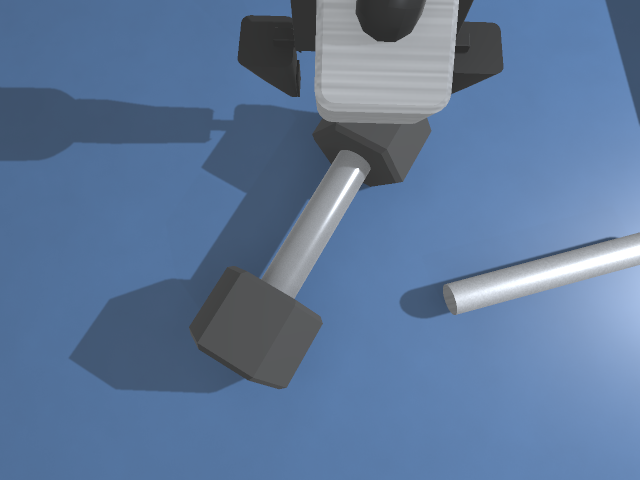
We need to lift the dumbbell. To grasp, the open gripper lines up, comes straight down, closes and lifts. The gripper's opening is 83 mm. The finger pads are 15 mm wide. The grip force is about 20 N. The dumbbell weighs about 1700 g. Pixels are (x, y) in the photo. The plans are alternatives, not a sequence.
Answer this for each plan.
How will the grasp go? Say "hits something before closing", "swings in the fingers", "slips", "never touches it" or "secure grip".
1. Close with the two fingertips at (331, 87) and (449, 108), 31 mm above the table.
slips
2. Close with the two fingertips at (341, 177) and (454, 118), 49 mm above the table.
slips
